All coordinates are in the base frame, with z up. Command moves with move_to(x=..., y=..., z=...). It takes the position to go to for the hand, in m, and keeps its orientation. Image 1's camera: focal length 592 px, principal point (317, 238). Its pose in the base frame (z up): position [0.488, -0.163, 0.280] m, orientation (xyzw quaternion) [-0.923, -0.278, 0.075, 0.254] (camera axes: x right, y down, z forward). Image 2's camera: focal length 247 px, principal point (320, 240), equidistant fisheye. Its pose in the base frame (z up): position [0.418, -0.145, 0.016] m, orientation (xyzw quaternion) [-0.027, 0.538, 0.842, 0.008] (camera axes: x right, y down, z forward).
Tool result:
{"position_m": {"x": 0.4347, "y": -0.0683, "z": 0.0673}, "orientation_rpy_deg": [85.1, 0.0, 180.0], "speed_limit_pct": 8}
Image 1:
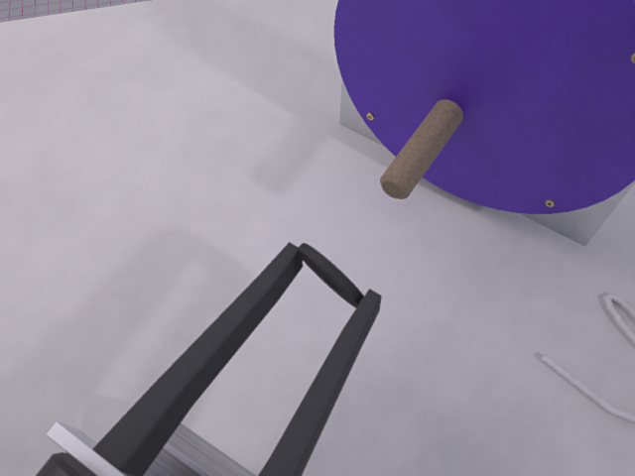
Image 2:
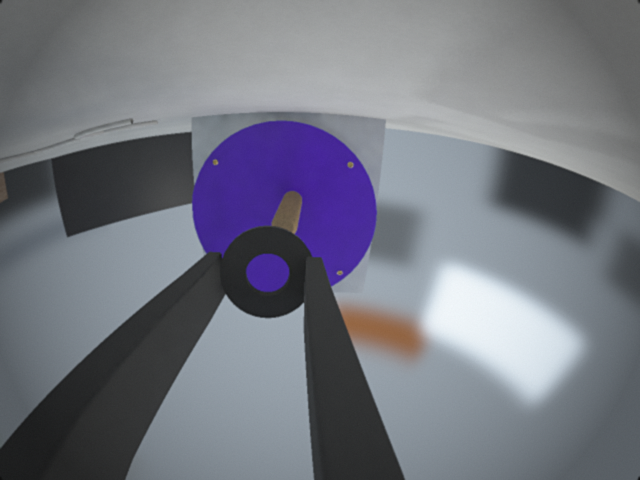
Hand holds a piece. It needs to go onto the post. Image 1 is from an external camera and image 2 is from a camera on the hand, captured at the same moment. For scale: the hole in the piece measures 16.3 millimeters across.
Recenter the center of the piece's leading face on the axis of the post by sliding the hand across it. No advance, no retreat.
move_to(x=0.4341, y=-0.0683, z=0.0683)
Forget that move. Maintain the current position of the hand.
move_to(x=0.4347, y=-0.0683, z=0.0673)
